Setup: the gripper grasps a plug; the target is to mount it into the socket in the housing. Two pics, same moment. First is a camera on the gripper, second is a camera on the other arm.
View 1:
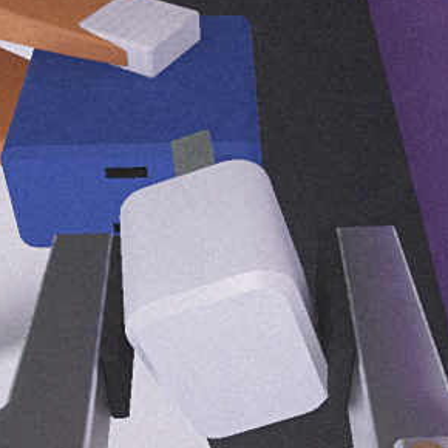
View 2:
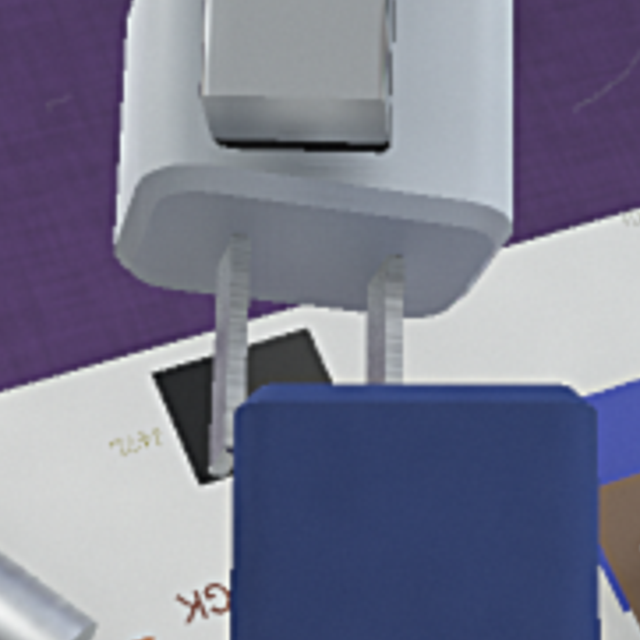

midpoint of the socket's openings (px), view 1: (130, 201)
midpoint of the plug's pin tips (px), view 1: (203, 165)
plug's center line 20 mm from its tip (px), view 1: (217, 248)
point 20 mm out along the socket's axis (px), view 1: (121, 283)
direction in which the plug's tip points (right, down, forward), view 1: [-0.14, -0.67, 0.73]
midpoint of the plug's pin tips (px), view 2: (304, 473)
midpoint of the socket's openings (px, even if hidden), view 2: (413, 455)
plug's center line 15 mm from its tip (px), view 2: (309, 299)
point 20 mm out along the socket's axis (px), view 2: (414, 196)
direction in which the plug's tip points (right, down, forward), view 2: [-0.01, 0.96, -0.29]
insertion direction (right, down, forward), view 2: [0.00, 0.98, -0.19]
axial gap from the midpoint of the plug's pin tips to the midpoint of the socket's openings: 1.8 mm
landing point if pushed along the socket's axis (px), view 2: (304, 495)
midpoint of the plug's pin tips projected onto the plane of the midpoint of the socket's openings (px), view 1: (203, 159)
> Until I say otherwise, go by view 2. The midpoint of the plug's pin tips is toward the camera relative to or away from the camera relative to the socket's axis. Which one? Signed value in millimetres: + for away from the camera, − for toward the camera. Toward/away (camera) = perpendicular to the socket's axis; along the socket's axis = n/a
13.6
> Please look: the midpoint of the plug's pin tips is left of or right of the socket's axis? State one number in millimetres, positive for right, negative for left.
-8.3
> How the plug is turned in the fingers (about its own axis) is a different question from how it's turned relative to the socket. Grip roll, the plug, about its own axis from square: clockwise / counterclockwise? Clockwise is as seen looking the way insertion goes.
counterclockwise
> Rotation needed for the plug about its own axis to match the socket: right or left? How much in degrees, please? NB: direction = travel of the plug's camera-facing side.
17 degrees left
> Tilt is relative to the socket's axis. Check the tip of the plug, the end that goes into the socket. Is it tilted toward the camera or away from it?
Toward the camera
